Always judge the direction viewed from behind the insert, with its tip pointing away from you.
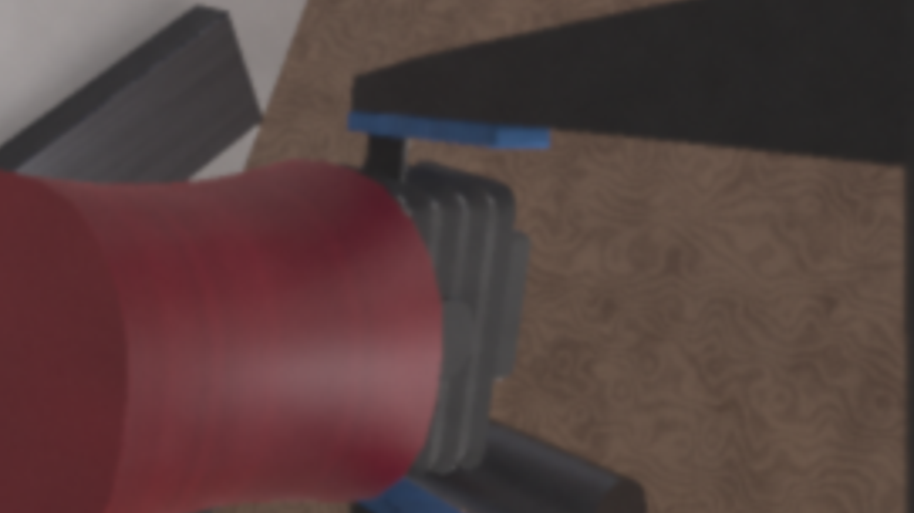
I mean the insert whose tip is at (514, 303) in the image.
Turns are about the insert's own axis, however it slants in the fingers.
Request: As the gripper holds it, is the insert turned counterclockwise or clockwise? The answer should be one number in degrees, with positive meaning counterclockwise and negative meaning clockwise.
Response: -9
